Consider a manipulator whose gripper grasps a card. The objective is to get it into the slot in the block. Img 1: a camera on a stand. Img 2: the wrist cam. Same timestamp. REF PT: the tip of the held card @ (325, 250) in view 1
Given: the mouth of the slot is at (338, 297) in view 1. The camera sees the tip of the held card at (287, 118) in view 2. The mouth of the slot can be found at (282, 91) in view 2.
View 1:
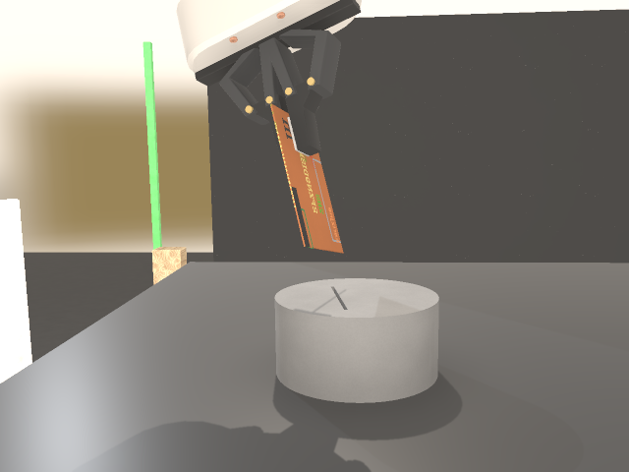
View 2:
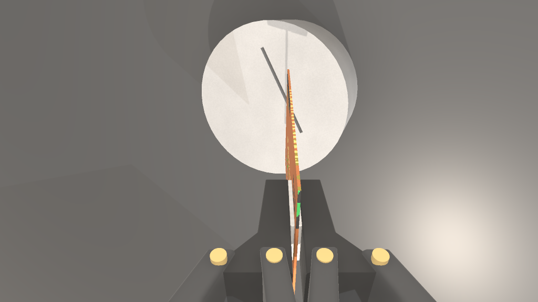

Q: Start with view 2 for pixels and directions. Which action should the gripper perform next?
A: Swing the card's back end 19.0° left and 13.5° up in the image, pivoting on its tip. Turn it 29.5° counterclockwise, as seen from its back end. Move the card 11.1 mm left and 8.5 mm up in the image. Then guide it straight in.
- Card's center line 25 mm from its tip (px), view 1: (315, 209)
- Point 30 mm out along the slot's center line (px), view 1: (338, 245)
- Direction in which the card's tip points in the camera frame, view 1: [0.23, 0.95, -0.20]
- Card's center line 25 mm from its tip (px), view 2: (288, 145)
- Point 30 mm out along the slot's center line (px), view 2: (263, 102)
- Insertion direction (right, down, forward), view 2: [0.33, -0.35, 0.87]
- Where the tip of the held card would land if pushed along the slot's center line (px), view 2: (299, 106)
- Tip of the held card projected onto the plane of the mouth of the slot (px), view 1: (325, 292)
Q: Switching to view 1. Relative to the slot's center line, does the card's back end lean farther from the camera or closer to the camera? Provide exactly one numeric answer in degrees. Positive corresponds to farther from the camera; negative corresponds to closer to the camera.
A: 19.8
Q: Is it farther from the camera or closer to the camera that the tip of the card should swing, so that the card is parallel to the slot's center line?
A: Farther
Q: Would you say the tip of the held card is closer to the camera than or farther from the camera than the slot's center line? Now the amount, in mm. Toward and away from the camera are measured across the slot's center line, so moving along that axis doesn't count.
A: 11.8 mm farther
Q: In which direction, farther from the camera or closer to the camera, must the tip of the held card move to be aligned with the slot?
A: Closer
